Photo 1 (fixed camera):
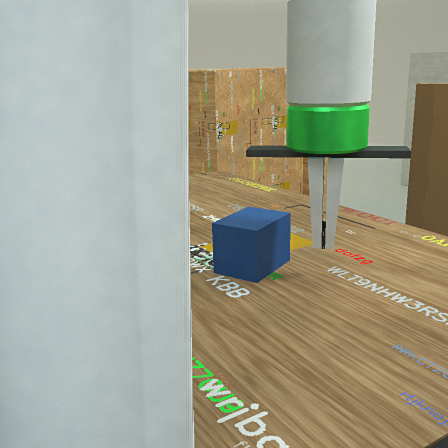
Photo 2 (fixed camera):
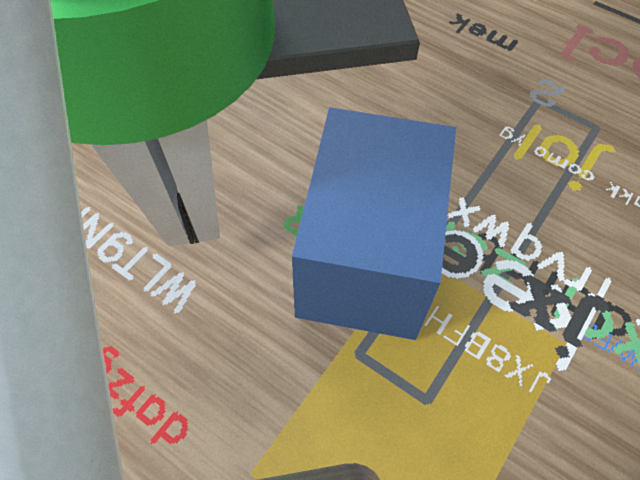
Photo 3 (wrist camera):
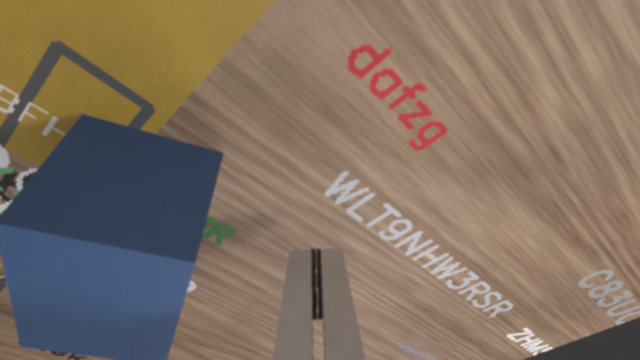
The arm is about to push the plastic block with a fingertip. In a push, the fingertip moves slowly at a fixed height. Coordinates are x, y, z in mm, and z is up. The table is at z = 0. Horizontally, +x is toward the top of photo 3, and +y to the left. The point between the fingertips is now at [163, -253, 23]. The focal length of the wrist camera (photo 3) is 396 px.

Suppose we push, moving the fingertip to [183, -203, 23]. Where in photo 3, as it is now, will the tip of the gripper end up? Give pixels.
[148, 215]

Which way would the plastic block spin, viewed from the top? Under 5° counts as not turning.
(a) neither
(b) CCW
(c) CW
b

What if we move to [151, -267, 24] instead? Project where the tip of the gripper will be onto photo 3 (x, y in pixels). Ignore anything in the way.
[356, 278]

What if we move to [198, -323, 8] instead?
[541, 137]

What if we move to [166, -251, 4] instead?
[309, 206]

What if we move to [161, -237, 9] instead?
[272, 227]

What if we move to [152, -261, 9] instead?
[337, 241]
